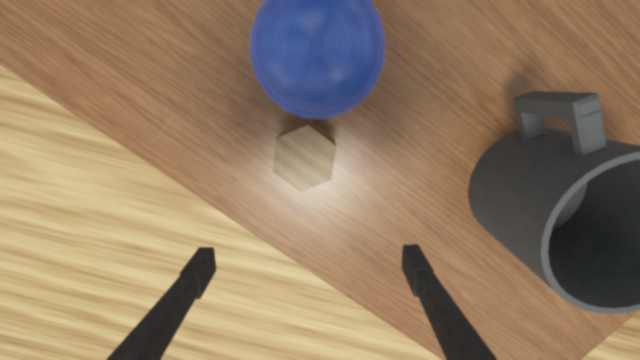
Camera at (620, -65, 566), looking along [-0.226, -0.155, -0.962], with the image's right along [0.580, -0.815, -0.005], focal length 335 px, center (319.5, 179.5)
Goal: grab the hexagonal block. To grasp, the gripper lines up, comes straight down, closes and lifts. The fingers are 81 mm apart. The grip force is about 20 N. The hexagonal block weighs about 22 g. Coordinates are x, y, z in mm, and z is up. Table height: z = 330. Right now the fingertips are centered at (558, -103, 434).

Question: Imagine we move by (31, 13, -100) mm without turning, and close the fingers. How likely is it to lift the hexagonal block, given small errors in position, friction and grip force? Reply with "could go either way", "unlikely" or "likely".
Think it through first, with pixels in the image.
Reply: Open fingertips: (266, 145) and (383, 143)
Their height above the table: 4 mm
Way in: clear.
The fingers overlap it by 25 mm from their tips.
Width at the pads: 38 mm
Once gripped, the pads press on it head-on.
Weight: about 22 g
Center of mass: (305, 154), 6 mm horizontally from the middle of where it's gripped
The pads can hold that.
Answer: likely
